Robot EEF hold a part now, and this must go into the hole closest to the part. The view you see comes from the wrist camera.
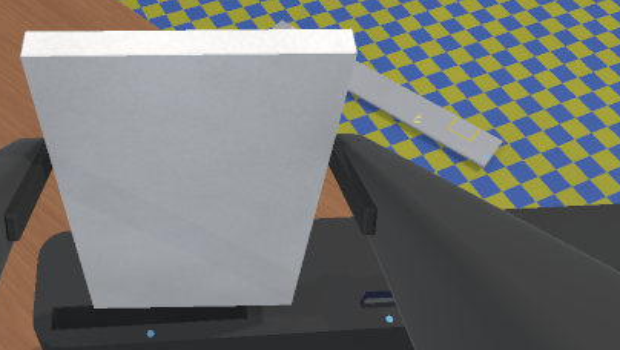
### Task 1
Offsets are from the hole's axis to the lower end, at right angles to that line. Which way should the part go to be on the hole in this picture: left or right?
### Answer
left
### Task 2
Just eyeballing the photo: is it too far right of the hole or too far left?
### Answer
It's too far right.
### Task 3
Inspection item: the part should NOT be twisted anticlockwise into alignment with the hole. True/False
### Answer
False
